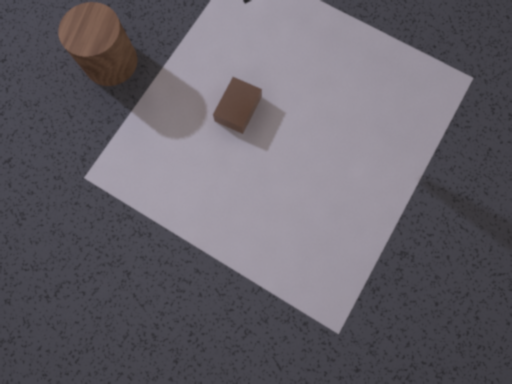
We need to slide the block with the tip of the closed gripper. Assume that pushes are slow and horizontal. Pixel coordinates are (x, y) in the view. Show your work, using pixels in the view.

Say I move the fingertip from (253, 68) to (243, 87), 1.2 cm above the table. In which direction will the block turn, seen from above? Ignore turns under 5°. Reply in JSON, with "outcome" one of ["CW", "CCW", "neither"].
Center of mass: (237, 105)
Looking along the push, its line passes 0.3 cm right of the center of mass.
That leaves almost no lever to turn it.
Answer: {"outcome": "neither"}
